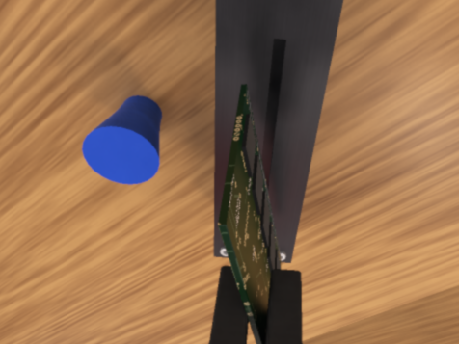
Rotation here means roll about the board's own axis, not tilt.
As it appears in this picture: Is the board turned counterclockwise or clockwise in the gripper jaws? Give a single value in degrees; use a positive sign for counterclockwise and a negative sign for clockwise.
11

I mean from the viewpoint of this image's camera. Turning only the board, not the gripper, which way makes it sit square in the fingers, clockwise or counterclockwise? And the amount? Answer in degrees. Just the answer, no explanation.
11° clockwise

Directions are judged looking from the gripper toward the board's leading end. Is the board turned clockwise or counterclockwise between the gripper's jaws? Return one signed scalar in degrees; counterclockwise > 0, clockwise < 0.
11
